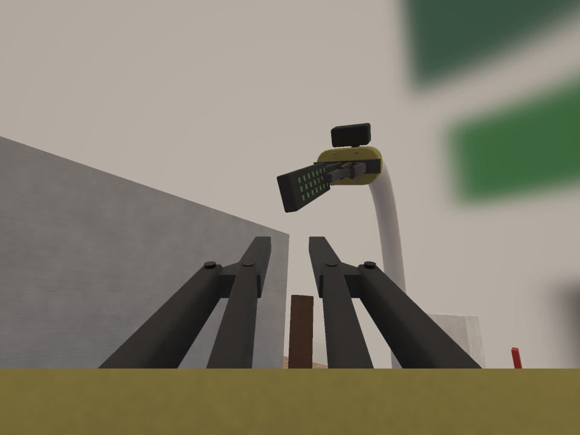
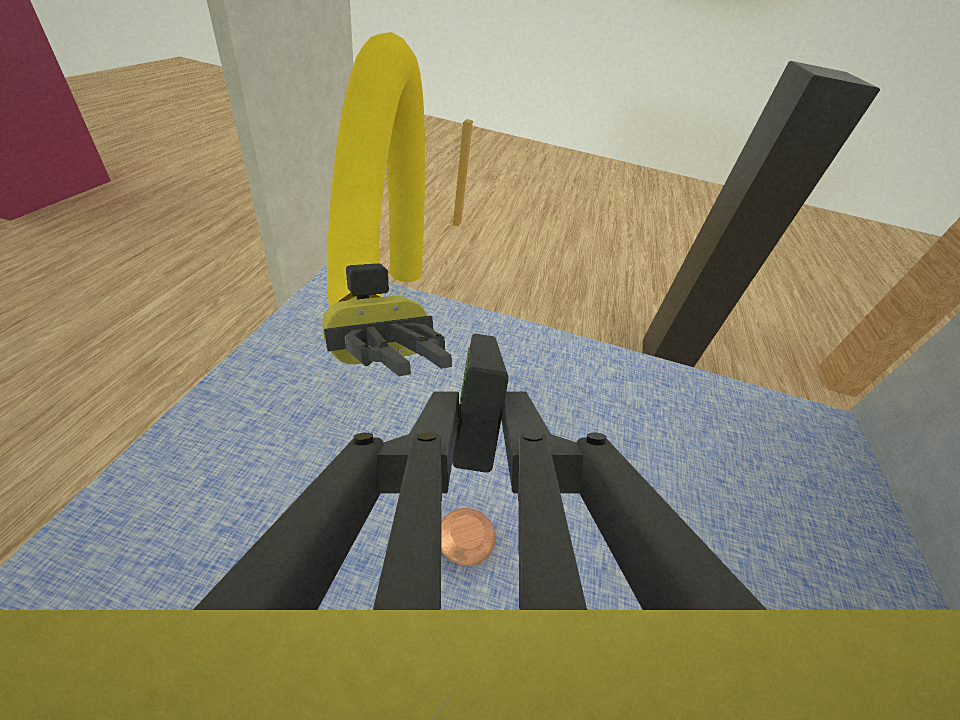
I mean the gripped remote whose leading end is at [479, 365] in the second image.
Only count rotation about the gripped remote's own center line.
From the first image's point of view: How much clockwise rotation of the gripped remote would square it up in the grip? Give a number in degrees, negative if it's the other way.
9
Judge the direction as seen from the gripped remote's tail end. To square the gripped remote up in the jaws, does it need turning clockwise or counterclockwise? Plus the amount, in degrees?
counterclockwise, 9°
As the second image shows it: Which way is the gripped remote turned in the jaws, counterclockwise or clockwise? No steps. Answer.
clockwise
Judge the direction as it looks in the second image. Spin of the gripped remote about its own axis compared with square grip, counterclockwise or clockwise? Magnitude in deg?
clockwise, 9°
